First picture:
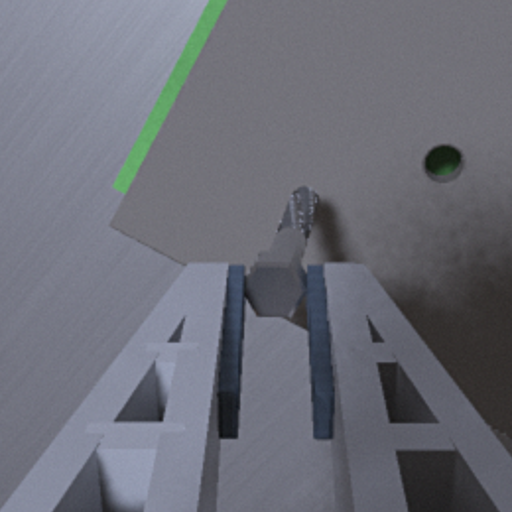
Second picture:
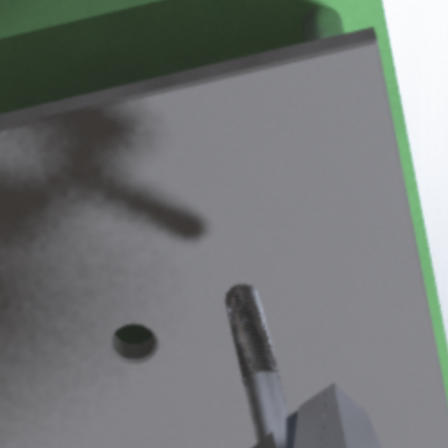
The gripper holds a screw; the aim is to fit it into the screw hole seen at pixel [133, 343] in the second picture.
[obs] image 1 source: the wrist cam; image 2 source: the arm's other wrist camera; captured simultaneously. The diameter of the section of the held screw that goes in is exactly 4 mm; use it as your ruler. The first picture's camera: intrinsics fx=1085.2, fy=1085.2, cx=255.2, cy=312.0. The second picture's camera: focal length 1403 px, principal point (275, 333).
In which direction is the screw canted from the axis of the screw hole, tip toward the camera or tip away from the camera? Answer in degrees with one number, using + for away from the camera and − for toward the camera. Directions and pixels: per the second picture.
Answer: +1

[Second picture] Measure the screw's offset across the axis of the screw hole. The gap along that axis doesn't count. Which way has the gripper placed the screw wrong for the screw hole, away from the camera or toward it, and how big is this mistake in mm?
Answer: Toward the camera, 14.1 mm.

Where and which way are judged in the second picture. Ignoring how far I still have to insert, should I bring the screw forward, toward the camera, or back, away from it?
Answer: I should bring it back.

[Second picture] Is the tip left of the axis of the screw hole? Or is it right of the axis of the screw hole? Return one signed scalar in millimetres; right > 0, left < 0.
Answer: +12.9
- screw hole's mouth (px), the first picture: (444, 165)
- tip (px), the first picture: (305, 200)
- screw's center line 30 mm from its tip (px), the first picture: (276, 281)
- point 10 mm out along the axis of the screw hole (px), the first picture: (450, 188)
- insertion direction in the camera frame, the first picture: [0.07, -0.43, 0.90]
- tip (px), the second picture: (241, 297)
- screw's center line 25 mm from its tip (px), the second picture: (274, 431)
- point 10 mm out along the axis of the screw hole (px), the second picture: (131, 391)
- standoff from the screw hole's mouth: 11.3 mm
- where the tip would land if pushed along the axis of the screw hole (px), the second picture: (237, 245)
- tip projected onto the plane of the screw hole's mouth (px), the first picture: (307, 173)

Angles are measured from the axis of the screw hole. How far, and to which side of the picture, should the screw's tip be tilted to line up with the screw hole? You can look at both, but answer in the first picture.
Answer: 4° to the left

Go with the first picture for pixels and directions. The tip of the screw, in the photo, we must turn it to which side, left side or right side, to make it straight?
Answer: left
